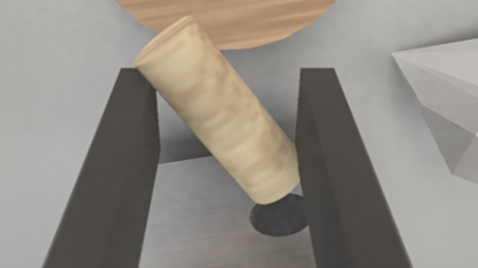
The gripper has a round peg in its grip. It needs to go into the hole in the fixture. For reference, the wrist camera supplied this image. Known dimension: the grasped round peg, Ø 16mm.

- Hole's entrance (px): (281, 213)
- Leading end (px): (278, 178)
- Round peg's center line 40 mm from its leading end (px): (173, 52)
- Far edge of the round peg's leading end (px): (275, 160)
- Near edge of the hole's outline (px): (285, 236)
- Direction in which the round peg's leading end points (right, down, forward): [0.59, 0.71, 0.37]
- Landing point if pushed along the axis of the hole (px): (285, 220)
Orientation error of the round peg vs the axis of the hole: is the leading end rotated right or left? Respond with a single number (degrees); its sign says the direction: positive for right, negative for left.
26
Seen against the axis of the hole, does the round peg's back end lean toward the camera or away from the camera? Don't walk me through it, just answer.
Away
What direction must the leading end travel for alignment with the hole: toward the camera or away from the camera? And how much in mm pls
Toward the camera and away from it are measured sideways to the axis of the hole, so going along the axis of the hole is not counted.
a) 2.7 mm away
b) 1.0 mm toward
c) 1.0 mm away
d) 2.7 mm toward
a
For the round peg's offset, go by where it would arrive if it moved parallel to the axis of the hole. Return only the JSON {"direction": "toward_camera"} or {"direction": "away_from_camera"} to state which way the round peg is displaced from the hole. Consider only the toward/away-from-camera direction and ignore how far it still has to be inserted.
{"direction": "toward_camera"}
